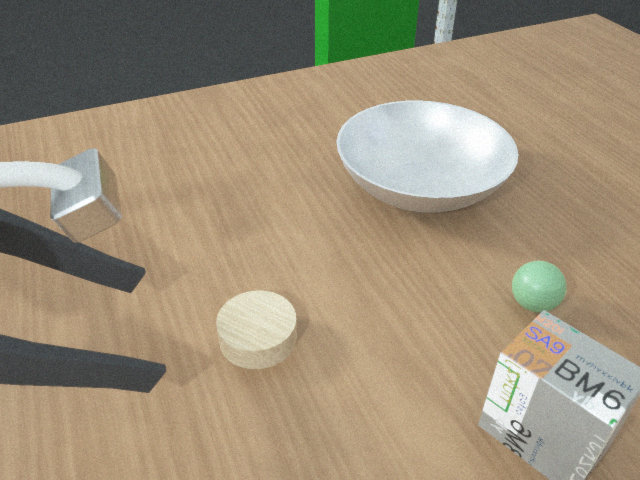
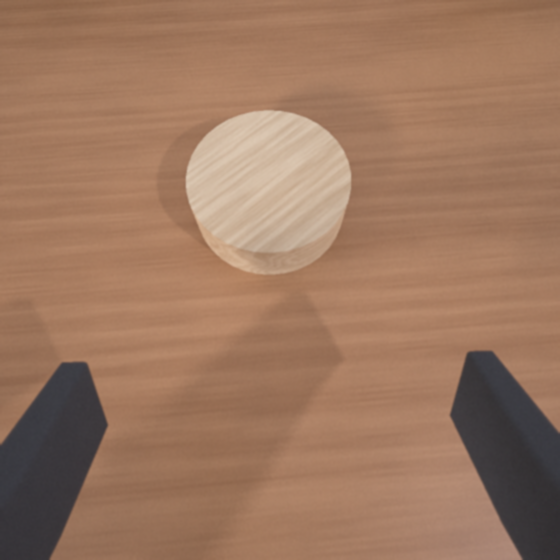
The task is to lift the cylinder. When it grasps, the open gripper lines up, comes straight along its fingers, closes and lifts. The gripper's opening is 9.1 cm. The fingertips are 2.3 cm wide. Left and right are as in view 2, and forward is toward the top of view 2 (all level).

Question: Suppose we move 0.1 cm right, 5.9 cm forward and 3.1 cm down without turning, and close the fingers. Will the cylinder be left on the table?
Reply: Yes.
